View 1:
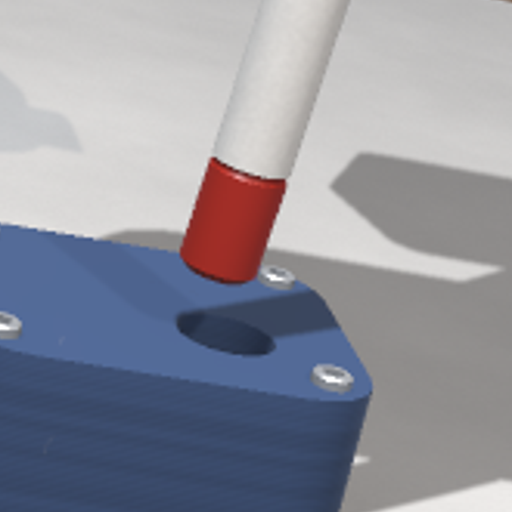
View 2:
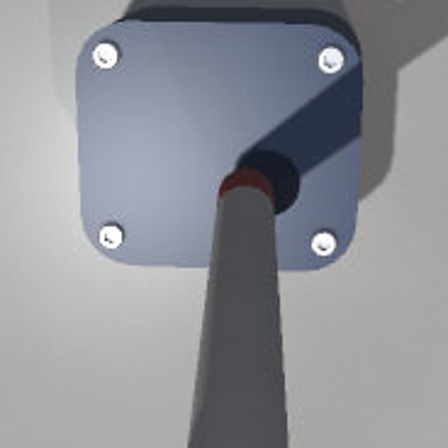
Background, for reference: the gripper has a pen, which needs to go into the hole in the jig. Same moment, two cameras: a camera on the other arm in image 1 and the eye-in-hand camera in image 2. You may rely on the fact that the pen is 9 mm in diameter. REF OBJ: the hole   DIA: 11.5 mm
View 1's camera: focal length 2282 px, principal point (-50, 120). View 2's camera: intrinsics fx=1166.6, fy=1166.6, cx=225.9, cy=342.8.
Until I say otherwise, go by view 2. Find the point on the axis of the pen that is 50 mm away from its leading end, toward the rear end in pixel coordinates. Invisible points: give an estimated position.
(242, 289)
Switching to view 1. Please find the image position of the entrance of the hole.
(225, 334)
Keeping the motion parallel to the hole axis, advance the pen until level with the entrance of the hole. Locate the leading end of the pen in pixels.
(200, 331)
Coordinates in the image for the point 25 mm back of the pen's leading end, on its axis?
(283, 65)
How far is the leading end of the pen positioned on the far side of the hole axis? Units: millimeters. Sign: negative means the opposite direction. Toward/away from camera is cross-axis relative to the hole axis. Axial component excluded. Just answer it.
-0.9
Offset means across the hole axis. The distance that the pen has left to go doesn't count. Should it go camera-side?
No.
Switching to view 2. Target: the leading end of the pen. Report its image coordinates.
(245, 194)
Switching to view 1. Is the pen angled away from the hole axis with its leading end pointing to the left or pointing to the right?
left
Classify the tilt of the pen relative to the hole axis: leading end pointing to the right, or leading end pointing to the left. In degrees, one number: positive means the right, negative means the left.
-4
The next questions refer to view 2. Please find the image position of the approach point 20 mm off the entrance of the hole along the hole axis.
(257, 213)
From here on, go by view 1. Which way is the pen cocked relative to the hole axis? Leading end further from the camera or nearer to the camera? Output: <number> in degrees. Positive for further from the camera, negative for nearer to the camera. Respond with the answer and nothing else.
-1
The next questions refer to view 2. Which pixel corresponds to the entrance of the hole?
(266, 183)
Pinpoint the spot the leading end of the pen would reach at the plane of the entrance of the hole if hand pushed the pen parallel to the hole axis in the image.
(249, 184)
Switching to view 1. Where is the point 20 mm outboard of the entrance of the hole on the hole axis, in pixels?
(266, 170)
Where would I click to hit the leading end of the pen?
(215, 272)
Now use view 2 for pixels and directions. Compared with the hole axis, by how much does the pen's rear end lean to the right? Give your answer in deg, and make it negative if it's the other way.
4
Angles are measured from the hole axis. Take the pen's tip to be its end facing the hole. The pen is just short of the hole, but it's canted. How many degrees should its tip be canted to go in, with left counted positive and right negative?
-4°
